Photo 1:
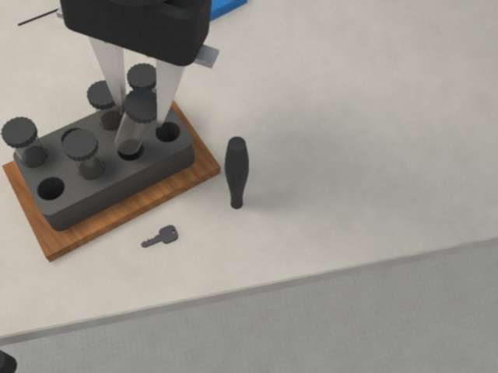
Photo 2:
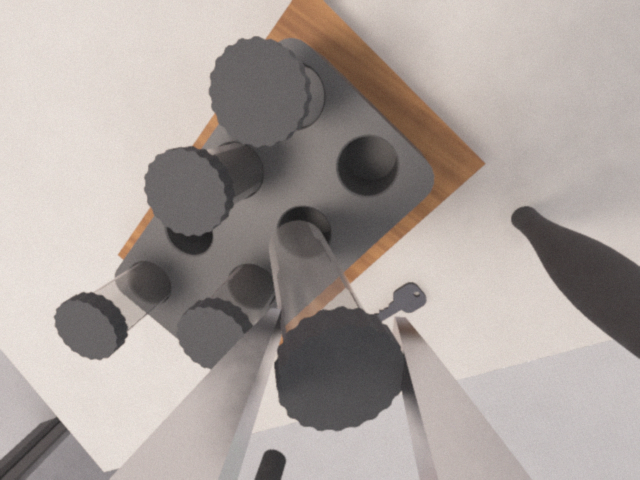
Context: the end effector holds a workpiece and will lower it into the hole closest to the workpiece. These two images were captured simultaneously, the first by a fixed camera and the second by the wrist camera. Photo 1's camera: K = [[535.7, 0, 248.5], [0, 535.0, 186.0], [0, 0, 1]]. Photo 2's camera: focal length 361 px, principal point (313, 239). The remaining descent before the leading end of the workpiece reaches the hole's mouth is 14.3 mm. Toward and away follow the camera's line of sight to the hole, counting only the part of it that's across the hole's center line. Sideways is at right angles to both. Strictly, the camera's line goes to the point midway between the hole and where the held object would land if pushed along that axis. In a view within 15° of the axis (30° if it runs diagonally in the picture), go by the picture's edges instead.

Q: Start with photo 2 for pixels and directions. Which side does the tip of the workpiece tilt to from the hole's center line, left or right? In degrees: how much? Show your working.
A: Tip at (296, 246)
50 mm back along its center line: (316, 302)
If it were straight, that would be at (261, 300)
The difference has a component of 52.0 px right
At about 2.88 px/mm, that's 52.0 / 2.88 = 18.1 mm
Its back end leans asin(18.1 / 50) = 21° that way, so its tip points left
Answer: 21 deg left
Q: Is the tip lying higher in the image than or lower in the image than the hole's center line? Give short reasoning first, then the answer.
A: Tip at (296, 246), hole at (303, 232)
Gap along the axis ≈ 14.3 mm
Pushed straight in, it lands at (303, 236)
Its miss has a component of 3.3 px down in the image
Scale that way ≈ 1.88 px/mm
Offset = 3.3 / 1.88 = 1.8 mm
Answer: lower
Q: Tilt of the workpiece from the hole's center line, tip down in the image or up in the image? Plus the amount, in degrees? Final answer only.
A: 1 deg up
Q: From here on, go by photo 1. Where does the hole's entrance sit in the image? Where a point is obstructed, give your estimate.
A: (130, 149)
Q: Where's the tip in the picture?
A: (127, 143)
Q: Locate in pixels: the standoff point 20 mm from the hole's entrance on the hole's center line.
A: (127, 139)
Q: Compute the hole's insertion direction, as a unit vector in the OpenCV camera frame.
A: [-0.02, 0.48, 0.88]
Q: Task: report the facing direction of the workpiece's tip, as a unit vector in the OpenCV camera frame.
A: [-0.36, 0.34, 0.87]
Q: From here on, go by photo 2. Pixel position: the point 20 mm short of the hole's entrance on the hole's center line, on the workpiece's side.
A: (294, 247)
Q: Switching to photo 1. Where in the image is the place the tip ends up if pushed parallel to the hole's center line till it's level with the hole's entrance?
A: (129, 151)
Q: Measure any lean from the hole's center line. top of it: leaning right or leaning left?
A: right
